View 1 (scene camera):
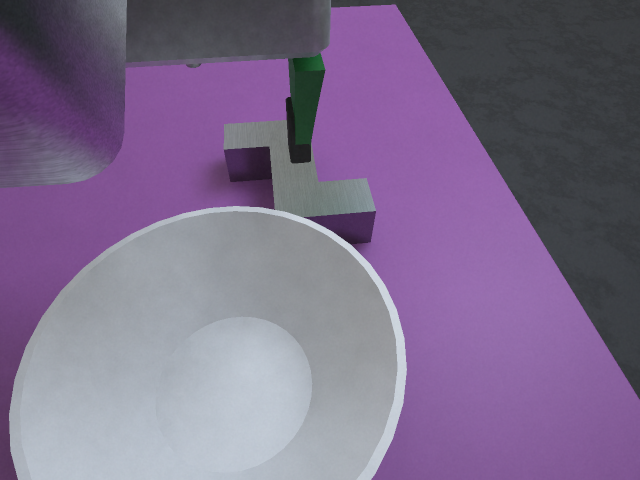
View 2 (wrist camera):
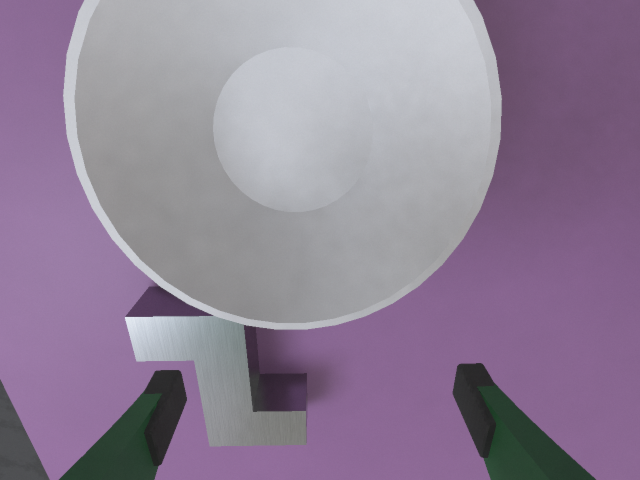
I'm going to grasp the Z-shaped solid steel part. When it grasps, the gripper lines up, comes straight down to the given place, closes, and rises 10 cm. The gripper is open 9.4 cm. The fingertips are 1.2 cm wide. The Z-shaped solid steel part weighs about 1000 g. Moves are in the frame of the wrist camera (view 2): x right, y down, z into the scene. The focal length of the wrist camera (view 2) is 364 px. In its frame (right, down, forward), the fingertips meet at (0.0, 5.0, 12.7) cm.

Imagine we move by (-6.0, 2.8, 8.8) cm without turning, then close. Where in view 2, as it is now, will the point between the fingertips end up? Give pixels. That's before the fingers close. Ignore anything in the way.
(218, 371)

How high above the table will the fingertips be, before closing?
1.4 cm

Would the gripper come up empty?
No.

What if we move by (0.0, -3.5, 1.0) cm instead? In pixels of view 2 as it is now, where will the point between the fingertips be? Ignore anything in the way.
(319, 278)

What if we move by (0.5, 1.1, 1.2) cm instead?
(334, 399)

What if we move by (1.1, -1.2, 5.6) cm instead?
(341, 315)

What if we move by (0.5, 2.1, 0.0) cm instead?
(333, 443)

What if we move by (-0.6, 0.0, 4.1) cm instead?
(307, 347)

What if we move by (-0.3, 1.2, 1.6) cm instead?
(311, 396)
